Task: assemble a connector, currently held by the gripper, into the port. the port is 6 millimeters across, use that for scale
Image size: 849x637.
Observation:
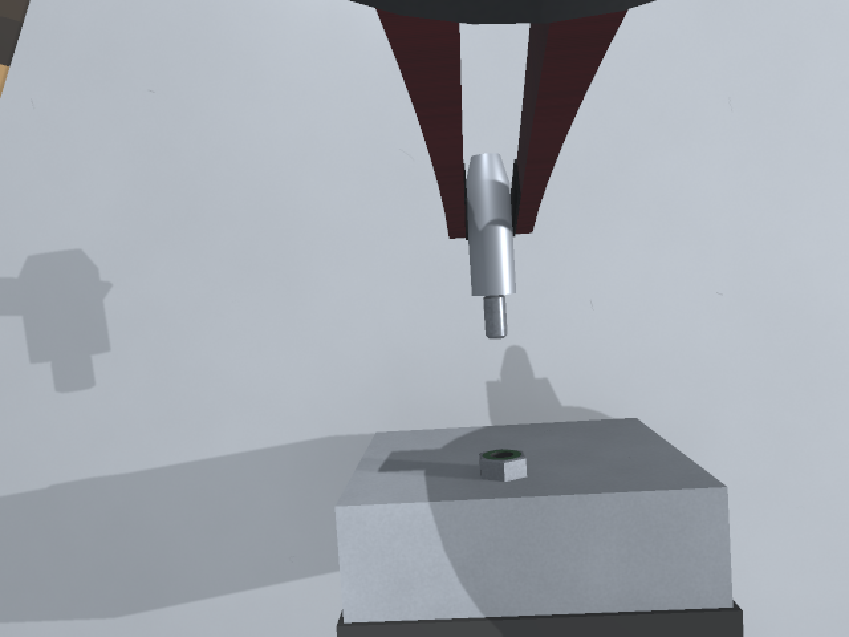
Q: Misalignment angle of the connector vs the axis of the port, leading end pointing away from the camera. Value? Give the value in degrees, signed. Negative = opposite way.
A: 2

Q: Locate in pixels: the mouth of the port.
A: x=501, y=454

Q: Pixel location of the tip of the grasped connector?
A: x=496, y=338

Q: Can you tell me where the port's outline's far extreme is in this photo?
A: x=501, y=451

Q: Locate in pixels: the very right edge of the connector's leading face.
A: x=504, y=337

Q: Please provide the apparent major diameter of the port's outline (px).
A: 24

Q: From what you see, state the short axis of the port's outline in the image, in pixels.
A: 6

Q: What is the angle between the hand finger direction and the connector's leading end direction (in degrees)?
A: 68

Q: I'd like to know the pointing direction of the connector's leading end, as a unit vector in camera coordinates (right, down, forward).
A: [0.07, 0.99, 0.08]

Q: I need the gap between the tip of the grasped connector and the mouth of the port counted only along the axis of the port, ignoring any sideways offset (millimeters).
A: 29.5

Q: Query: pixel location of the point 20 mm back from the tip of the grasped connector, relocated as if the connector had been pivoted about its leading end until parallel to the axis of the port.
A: x=491, y=257

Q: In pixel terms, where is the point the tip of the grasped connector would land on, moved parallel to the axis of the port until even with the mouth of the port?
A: x=504, y=455

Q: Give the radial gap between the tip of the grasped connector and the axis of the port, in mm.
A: 0.8
